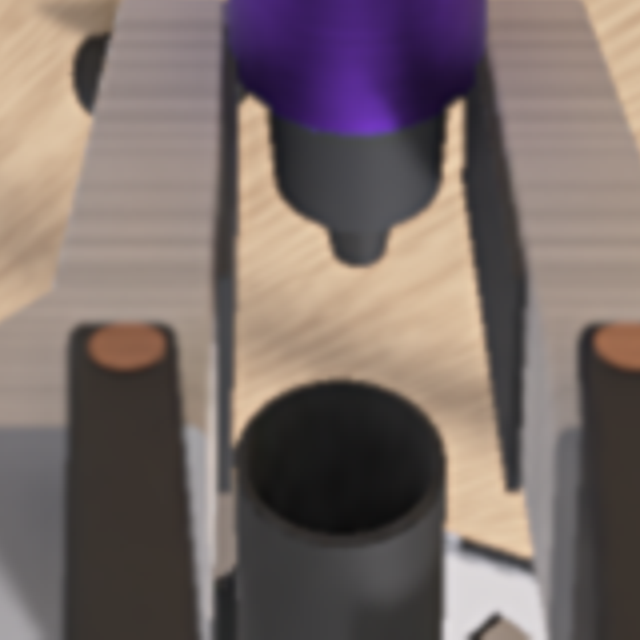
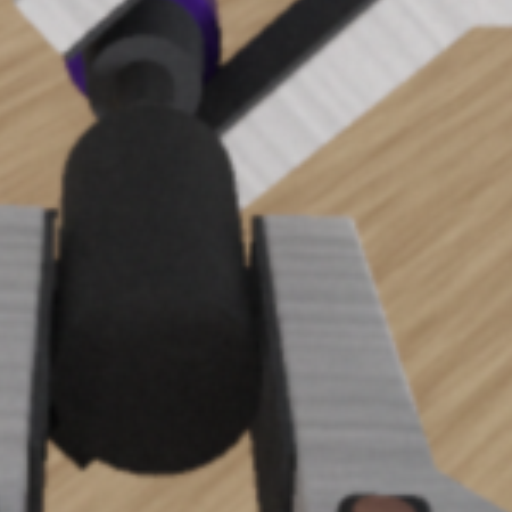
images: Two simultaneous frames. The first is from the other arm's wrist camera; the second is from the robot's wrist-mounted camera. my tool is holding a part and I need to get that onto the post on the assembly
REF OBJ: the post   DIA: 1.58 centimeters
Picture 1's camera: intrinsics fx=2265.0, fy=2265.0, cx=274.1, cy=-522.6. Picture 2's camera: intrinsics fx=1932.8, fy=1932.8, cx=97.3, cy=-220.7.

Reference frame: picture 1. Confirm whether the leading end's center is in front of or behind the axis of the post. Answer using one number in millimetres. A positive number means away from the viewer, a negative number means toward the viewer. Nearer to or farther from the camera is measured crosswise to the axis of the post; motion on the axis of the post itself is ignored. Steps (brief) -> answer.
Picture 1: leading end at (340, 457), post at (358, 248)
Picture 2: leading end at (148, 184), post at (144, 117)
Let g be the gap along the axis, d the offset away from picture 1's camera, and s the offset to the right in picture 1
s ≈ -1.8 mm
In picture 1 it looks 17.4 mm out along the axis: 0.73 g - 0.68 d = 17.4
In picture 2 it looks 7.1 mm out along the axis: 0.43 g + 0.59 d + 0.69 s = 7.1
Solving: g = 22.0 mm, d = -1.9 mm
Answer: -1.9
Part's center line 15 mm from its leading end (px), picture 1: (341, 581)
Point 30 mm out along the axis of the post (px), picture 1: (360, 506)
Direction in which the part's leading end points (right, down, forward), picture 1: [-0.02, -0.92, -0.39]
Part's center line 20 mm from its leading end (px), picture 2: (152, 277)
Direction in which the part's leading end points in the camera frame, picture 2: [0.01, -0.25, 0.97]
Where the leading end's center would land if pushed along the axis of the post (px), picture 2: (146, 97)
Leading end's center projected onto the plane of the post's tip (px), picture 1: (337, 264)
